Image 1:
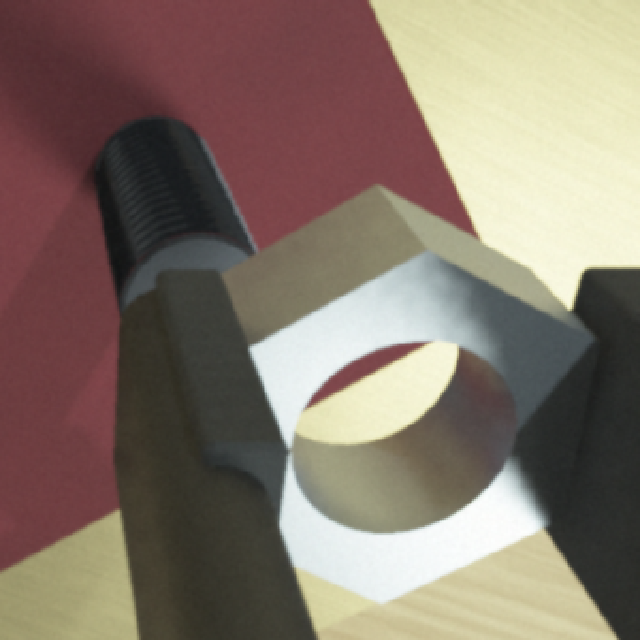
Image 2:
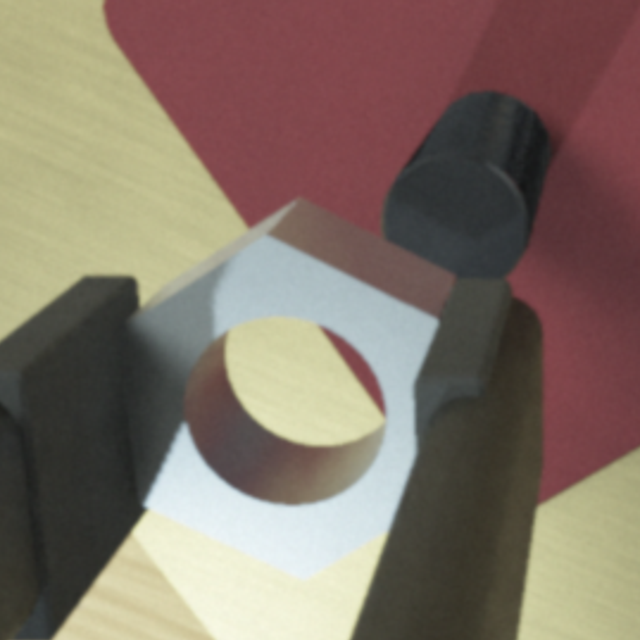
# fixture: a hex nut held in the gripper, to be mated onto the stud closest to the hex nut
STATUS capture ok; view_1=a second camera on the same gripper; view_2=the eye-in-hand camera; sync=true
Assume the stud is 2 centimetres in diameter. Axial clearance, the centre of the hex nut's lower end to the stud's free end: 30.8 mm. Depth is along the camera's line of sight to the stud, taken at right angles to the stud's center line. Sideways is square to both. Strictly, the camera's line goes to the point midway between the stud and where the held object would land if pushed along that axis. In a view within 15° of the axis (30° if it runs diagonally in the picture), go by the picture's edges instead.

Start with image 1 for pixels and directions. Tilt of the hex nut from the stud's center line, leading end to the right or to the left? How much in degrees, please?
Right, 0.2°
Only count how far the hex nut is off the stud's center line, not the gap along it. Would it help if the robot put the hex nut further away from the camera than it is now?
Yes
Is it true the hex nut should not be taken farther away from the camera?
No
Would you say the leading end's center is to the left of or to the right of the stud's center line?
Right
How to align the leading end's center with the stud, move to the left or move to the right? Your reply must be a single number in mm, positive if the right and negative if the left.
-14.2
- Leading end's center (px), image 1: [357, 358]
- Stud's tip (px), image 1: [196, 306]
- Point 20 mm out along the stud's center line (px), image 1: [219, 379]
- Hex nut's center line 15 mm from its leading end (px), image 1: [396, 431]
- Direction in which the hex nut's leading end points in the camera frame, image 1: [-0.01, -0.52, 0.85]
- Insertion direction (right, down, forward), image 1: [-0.02, -0.52, 0.85]
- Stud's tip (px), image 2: [454, 227]
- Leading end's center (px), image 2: [317, 359]
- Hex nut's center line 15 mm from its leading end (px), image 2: [289, 406]
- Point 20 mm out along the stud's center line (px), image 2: [434, 267]
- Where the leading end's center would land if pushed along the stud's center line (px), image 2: [364, 285]
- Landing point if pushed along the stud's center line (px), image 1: [296, 247]
